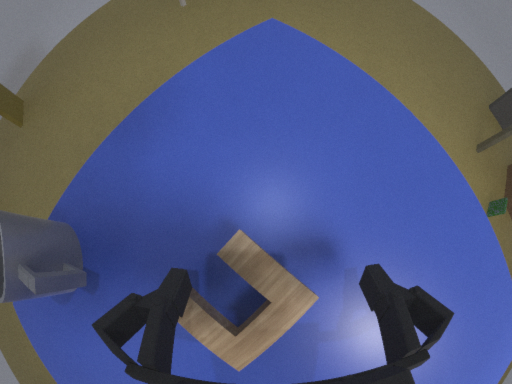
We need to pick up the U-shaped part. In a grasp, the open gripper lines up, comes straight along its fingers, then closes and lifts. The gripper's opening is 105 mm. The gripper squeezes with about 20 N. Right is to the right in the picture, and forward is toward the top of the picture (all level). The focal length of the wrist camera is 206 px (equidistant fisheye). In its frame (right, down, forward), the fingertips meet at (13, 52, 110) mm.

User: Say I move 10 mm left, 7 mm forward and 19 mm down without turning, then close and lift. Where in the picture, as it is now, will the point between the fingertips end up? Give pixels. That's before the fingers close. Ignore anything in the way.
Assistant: (261, 265)

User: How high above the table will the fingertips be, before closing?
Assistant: 8 mm

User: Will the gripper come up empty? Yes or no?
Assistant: No

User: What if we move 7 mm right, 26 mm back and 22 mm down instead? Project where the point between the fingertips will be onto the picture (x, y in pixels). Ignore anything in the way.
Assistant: (285, 309)

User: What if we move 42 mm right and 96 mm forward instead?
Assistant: (335, 129)
